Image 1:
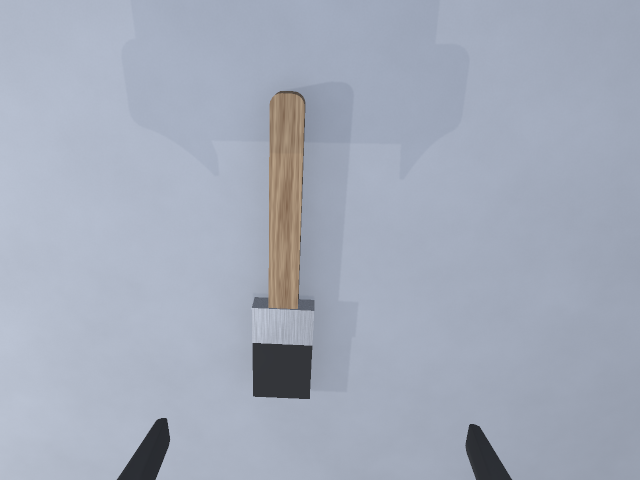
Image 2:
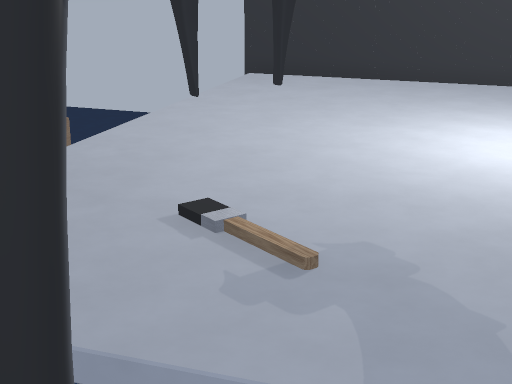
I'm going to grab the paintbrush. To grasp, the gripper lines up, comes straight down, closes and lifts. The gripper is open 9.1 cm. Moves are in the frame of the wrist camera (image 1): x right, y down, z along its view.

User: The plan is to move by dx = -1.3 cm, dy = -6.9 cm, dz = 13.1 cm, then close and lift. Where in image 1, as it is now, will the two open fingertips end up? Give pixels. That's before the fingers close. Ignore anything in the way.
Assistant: (219, 220) and (373, 223)

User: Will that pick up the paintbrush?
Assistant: Yes
